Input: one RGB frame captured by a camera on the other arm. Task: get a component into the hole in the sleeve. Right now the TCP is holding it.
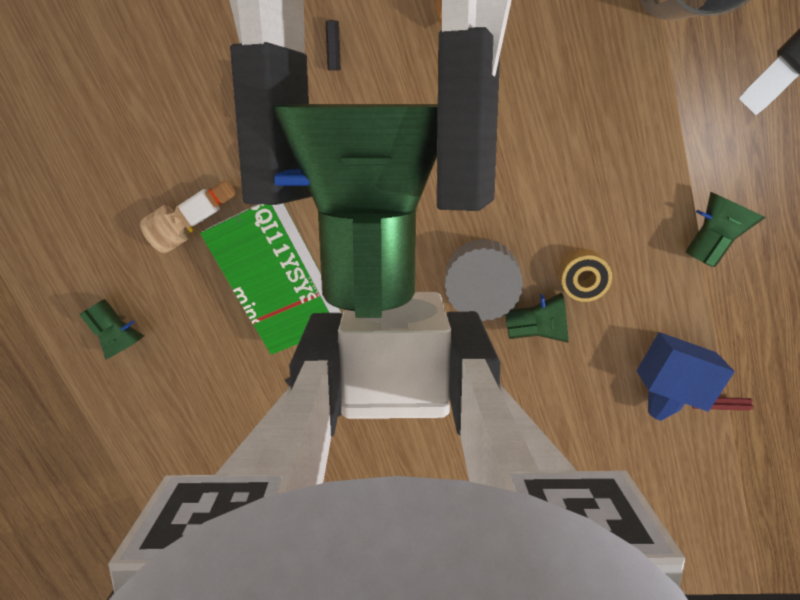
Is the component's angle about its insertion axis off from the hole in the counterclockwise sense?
Yes.
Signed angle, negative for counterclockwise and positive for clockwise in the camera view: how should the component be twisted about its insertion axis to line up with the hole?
2°
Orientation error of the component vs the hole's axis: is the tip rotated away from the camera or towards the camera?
Away
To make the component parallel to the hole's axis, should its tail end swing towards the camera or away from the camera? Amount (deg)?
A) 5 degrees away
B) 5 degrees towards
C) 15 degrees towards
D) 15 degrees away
A
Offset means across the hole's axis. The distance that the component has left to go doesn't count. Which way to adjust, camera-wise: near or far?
Far.
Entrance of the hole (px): [394, 309]
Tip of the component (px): [368, 295]
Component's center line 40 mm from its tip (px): [365, 123]
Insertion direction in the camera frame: [0.01, 0.96, 0.28]
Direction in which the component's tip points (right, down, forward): [0.00, 0.93, 0.36]
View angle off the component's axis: 69 degrees
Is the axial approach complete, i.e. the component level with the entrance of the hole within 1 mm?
No
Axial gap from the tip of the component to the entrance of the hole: 8.6 mm
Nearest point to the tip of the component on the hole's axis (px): [394, 279]
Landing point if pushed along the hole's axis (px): [369, 328]
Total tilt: 5 degrees
